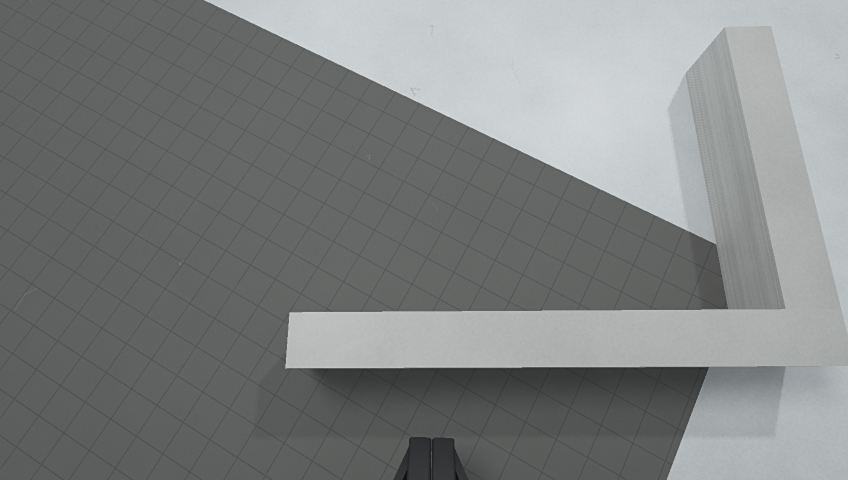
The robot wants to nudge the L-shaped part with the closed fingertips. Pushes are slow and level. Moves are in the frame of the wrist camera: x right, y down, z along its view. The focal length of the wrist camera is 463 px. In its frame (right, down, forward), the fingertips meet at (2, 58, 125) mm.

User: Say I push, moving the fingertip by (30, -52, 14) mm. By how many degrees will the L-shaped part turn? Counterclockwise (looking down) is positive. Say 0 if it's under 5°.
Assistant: -18

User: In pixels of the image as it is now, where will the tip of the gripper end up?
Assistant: (531, 258)

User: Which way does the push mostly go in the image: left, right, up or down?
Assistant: up

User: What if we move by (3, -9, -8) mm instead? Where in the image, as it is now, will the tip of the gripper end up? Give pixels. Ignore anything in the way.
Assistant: (442, 432)

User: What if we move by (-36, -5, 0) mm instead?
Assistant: (297, 435)
